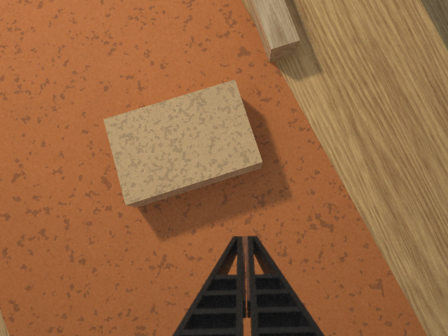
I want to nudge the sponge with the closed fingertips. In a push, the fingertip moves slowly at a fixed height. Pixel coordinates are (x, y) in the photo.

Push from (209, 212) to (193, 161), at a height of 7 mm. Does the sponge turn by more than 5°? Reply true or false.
false
